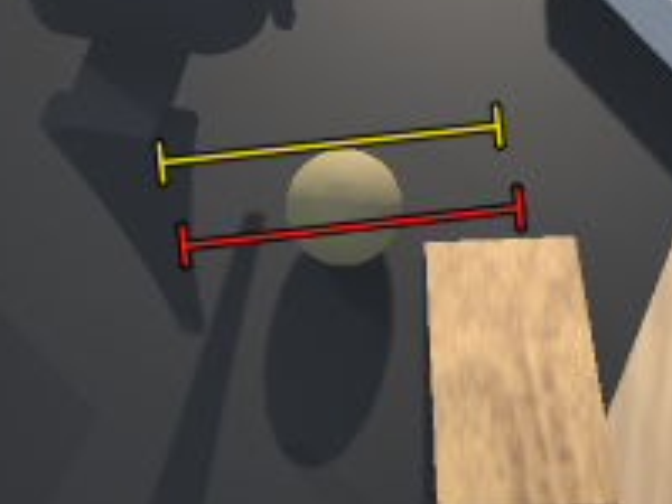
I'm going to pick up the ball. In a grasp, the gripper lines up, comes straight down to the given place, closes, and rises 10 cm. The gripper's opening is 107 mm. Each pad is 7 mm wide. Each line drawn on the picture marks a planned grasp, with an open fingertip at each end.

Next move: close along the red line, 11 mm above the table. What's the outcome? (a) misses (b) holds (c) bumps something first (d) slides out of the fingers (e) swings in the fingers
b
